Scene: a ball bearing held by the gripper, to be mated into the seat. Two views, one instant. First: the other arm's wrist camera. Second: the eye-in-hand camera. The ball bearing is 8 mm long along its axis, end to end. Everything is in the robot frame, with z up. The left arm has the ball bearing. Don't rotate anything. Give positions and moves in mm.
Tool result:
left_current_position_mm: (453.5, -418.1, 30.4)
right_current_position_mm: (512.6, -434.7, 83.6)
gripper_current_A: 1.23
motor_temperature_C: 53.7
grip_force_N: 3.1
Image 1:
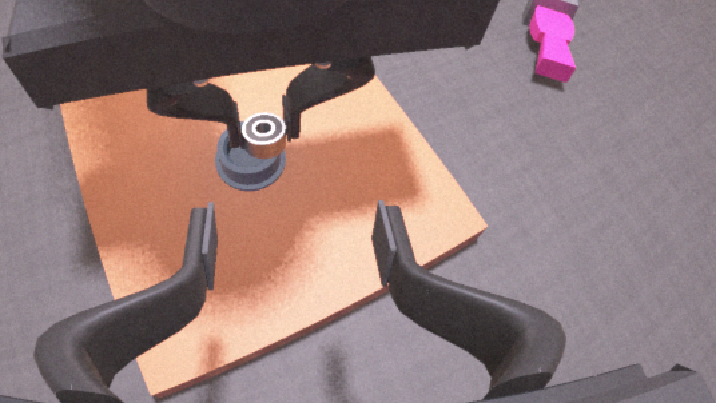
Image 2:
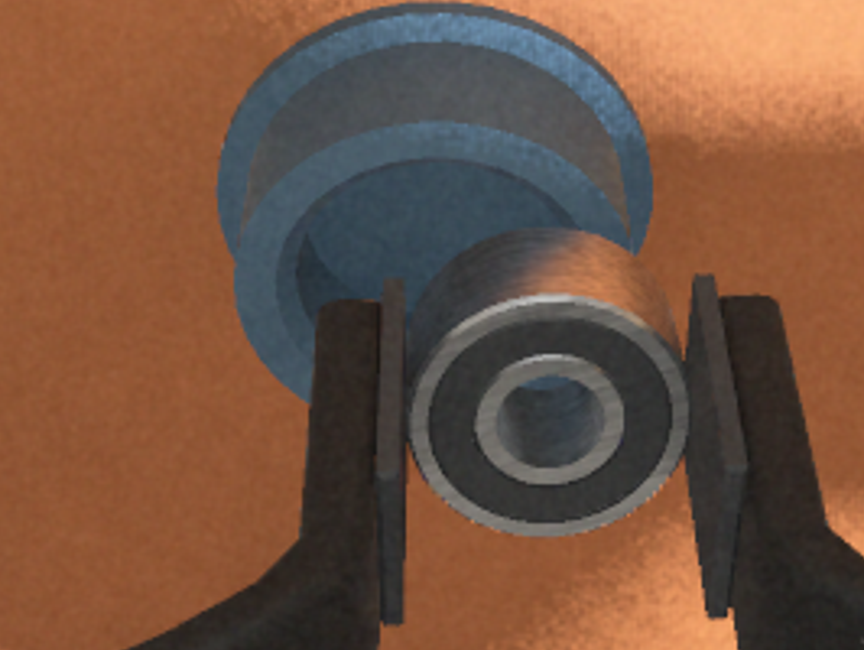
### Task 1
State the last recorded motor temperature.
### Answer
53.7 C

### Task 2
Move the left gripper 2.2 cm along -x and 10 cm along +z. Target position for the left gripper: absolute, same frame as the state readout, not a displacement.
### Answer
(431.5, -418.1, 130.4)
